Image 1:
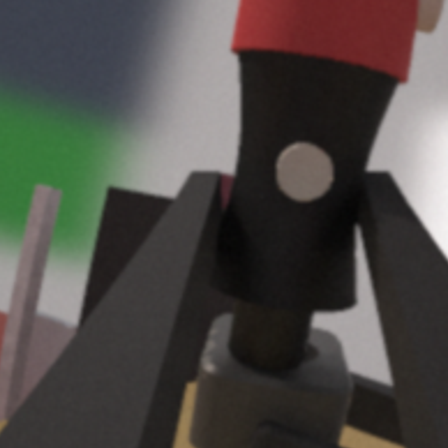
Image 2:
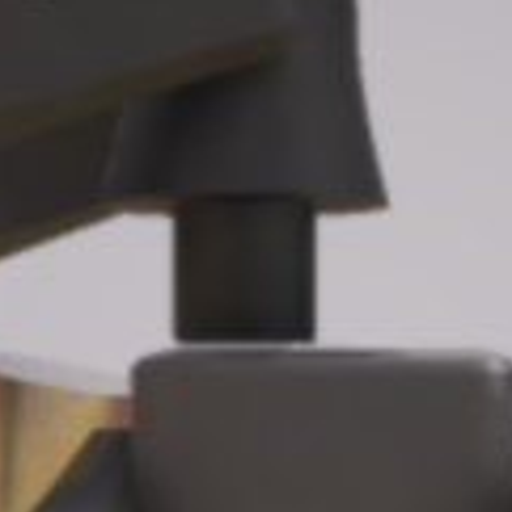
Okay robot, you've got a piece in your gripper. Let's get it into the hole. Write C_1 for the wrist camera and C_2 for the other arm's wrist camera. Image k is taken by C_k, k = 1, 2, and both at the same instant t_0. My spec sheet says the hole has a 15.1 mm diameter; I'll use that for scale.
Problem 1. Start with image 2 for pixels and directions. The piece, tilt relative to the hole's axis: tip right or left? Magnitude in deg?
0°

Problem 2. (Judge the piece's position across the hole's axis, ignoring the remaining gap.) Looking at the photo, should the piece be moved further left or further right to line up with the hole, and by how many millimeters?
Further right, 8.7 mm

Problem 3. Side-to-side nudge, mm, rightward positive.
8.7 mm

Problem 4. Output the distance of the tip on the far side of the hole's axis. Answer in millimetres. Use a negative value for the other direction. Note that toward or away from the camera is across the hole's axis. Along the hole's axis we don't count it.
4.1

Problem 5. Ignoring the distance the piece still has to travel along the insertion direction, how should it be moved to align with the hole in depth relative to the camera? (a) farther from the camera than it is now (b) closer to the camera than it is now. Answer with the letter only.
b

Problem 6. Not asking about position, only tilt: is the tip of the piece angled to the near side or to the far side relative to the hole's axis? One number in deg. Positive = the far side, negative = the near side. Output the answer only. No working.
0
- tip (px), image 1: (265, 355)
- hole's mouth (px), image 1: (283, 346)
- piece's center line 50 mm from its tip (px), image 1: (313, 94)
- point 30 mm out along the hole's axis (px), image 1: (311, 204)
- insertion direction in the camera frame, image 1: [-0.18, 0.98, 0.06]
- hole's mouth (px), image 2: (331, 352)
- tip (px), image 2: (244, 343)
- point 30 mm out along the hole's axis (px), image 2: (331, 56)
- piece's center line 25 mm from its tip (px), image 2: (244, 103)
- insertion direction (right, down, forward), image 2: [0.00, 0.99, 0.13]
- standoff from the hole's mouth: 0.8 mm
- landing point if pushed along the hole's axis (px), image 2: (244, 351)
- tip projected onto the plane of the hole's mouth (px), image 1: (264, 359)
